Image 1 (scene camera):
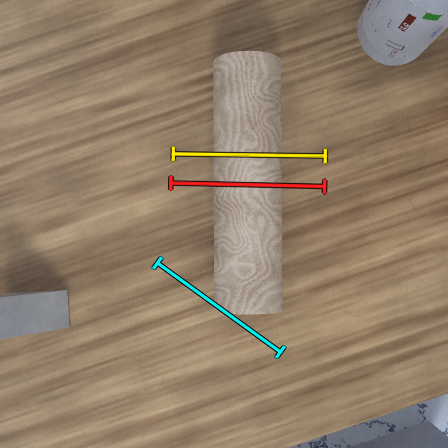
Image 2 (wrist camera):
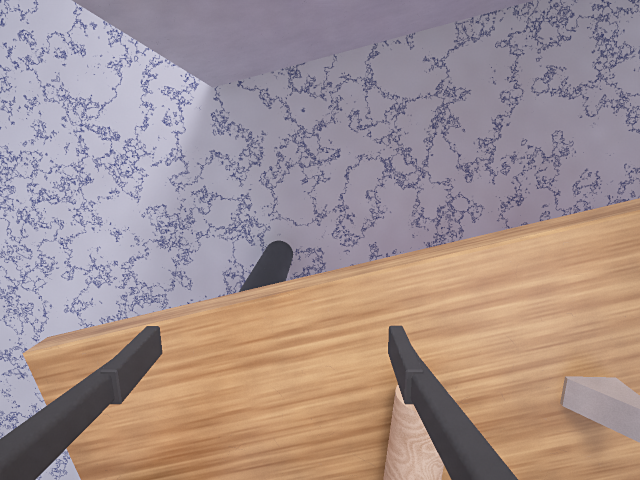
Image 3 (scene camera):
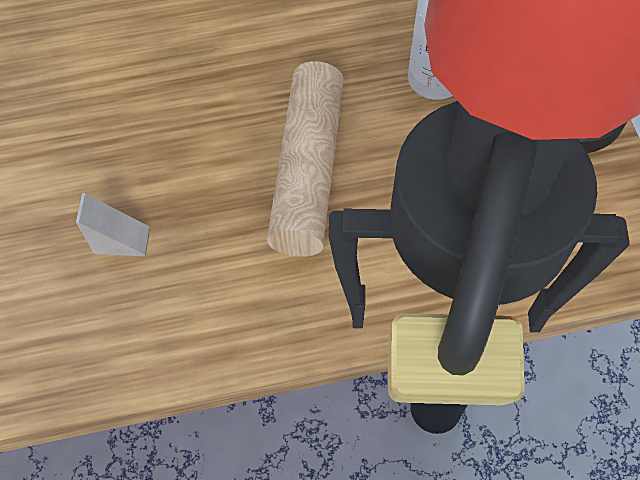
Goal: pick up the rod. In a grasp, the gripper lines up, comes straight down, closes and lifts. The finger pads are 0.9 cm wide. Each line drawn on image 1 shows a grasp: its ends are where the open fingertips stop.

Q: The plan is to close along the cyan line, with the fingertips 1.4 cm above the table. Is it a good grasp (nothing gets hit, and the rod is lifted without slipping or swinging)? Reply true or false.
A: false
